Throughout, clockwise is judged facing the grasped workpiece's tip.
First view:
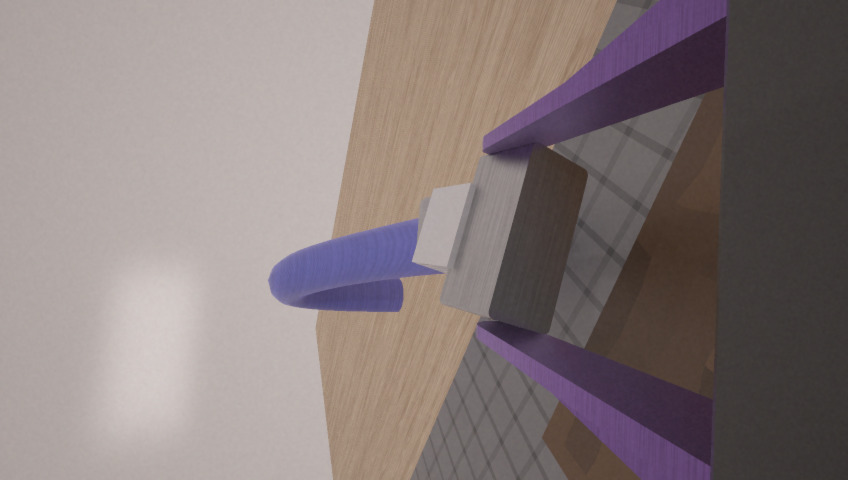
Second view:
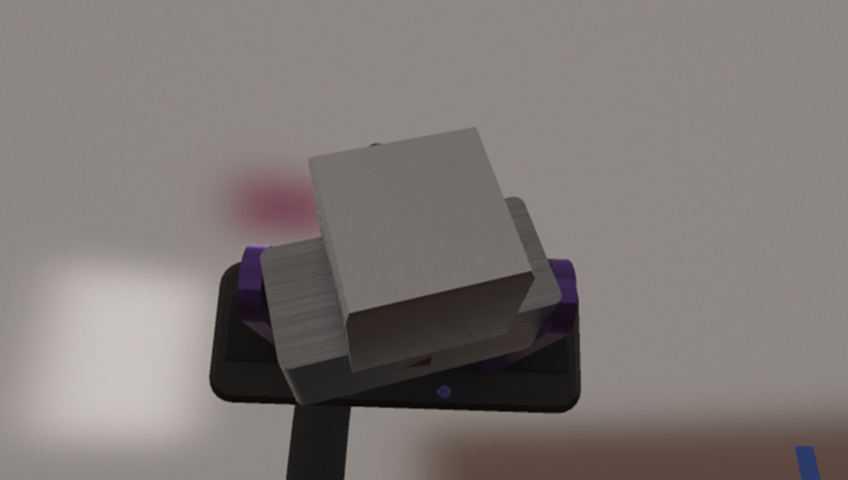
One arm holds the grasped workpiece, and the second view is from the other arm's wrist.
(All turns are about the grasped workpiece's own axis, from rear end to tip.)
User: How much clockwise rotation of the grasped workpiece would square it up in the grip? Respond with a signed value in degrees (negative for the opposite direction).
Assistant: 17
